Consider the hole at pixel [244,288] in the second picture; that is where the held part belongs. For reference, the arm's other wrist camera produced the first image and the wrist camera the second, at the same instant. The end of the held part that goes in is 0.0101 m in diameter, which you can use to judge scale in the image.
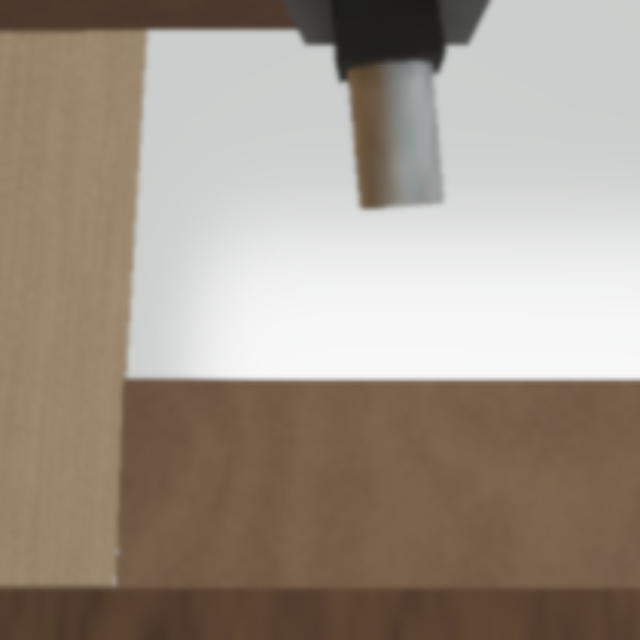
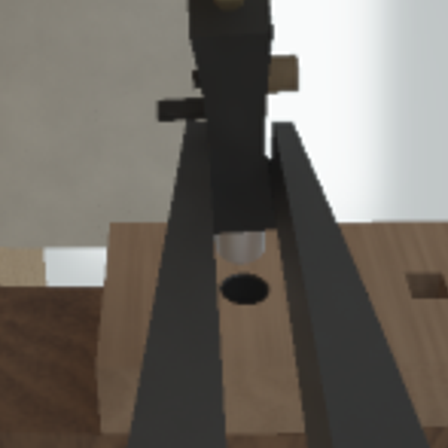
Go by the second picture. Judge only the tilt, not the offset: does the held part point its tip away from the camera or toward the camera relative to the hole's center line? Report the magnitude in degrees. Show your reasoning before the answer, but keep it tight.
If it were straight, the held part would be seen about 53° from end-on
It's seen about 40° from end-on
Its rear end leans 53 - 40 = 13° toward the camera, so its tip points away from the camera
Answer: Away, 13°
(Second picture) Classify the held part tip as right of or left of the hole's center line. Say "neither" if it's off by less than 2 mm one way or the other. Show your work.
Tip at (240, 246), hole at (244, 288)
Gap along the axis ≈ 21.8 mm
Pushed straight in, it lands at (236, 325)
Its miss has a component of 6.3 px left
Scale that way ≈ 4.48 px/mm
Offset = 6.3 / 4.48 = 1.4 mm
Answer: neither
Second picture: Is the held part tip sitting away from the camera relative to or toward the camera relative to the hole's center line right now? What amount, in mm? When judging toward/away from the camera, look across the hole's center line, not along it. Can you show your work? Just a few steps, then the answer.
The second picture: tip at (240, 246), hole at (244, 288)
The first picture: tip at (402, 206), hole at (423, 404)
Let g be the gap along the axis, d the offset away from the second picture's camera, and s the offset to the right in the second picture
s ≈ -1.4 mm
In the second picture it looks 8.6 mm out along the axis: 0.76 g + 0.65 d = 8.6
In the first picture it looks 23.0 mm out along the axis: 0.99 g - 0.11 d + 0.01 s = 23.0
Solving: g = 21.9 mm, d = -12.3 mm
Answer: Toward, 12.3 mm
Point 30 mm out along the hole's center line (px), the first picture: (422, 166)
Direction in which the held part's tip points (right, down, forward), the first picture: [0.09, 1.00, -0.01]
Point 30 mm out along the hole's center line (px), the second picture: (251, 179)
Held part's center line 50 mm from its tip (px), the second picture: (230, 46)
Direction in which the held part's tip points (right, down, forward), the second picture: [0.09, 0.71, 0.70]
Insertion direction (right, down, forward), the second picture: [0.00, 0.84, 0.54]
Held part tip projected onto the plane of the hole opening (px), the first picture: (402, 392)
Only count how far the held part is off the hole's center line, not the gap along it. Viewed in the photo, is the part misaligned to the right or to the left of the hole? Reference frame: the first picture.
Left
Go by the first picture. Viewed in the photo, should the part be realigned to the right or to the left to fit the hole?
Right
